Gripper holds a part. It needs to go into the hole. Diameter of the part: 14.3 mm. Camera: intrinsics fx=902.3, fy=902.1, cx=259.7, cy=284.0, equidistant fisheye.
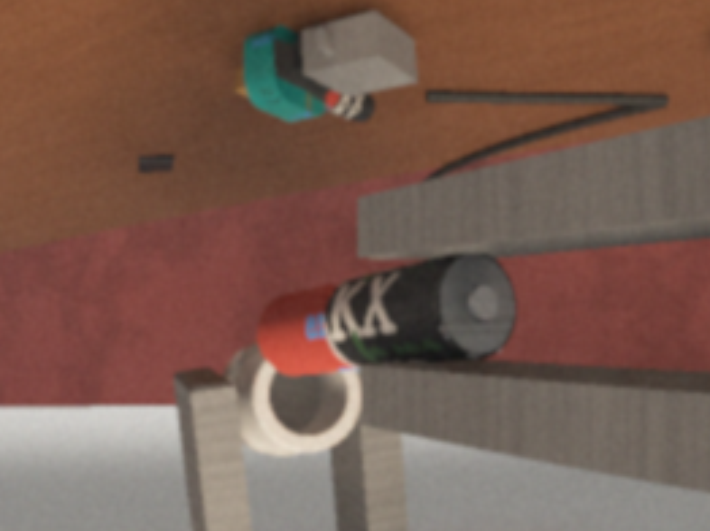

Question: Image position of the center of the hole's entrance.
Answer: (308, 394)
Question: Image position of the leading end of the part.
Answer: (292, 334)
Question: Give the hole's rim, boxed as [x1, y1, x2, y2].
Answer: [268, 352, 348, 436]
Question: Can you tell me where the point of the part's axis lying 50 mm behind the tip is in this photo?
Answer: (478, 303)
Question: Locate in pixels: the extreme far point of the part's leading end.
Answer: (326, 329)
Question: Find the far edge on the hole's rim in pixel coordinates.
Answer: (348, 388)
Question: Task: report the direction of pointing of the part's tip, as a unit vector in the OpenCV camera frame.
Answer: [-0.45, 0.13, 0.88]
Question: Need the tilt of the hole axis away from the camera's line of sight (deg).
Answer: 17°
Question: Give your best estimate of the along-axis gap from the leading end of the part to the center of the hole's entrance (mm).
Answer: 1.5 mm
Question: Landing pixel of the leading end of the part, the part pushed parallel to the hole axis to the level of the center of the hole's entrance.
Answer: (289, 335)
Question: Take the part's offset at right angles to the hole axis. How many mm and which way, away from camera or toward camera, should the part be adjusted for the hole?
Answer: 1.8 mm away from the camera.
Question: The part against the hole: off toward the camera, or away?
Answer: toward the camera
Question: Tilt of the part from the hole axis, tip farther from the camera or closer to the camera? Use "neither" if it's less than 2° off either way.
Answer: Closer
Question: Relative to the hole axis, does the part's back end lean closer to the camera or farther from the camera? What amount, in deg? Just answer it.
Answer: Farther, 13°
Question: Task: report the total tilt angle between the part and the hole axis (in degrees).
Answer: 13°
